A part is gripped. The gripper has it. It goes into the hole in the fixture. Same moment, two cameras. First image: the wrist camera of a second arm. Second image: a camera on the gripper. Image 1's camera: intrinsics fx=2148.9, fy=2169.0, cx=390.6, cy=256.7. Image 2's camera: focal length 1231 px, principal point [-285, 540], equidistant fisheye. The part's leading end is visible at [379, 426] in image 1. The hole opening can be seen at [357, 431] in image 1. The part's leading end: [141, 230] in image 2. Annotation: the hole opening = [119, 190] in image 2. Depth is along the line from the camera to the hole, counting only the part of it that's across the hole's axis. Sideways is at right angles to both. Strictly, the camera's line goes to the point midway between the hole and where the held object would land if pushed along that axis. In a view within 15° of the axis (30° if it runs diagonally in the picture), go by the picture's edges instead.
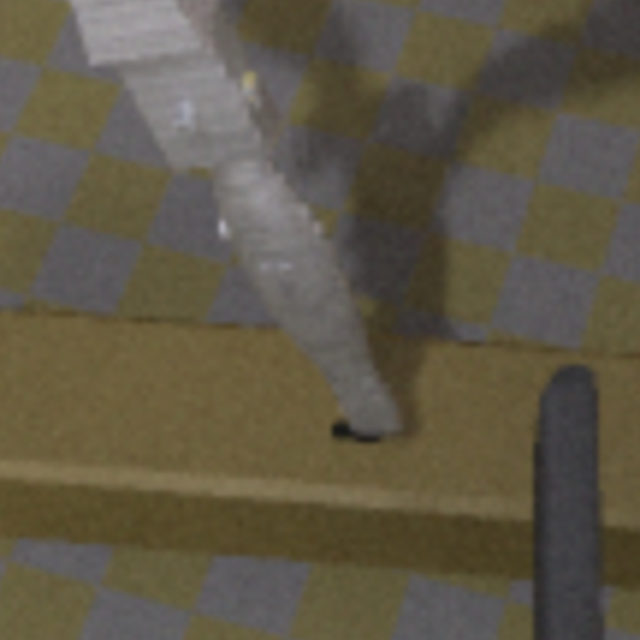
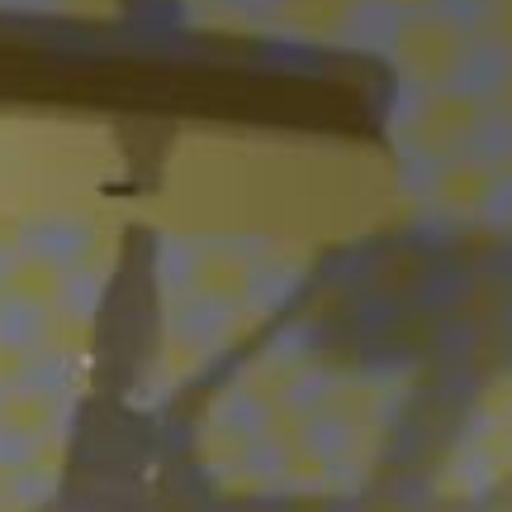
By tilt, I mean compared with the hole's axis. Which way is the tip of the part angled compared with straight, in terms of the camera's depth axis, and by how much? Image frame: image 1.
Toward the camera, 10°
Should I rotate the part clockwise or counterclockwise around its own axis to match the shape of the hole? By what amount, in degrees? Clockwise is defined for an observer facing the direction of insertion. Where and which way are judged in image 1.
Unclear from this view: probably between 9° clockwise and 22° counterclockwise. I'd look again from closer, or from another side.
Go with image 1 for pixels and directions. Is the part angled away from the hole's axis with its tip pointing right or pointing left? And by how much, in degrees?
16° right
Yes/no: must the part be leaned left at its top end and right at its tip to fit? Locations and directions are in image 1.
no
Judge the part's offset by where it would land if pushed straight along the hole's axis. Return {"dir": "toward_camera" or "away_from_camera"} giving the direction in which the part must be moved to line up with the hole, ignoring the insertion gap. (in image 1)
{"dir": "away_from_camera"}
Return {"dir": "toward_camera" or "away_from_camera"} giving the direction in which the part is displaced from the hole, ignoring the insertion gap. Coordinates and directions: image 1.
{"dir": "toward_camera"}
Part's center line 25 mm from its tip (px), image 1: [294, 267]
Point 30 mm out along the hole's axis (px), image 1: [345, 273]
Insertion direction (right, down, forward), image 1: [0.02, 0.54, 0.84]
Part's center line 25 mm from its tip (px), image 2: [127, 334]
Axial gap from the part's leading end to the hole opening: 0.0058 m
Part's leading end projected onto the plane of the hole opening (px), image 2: [133, 204]
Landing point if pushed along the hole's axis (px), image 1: [381, 453]
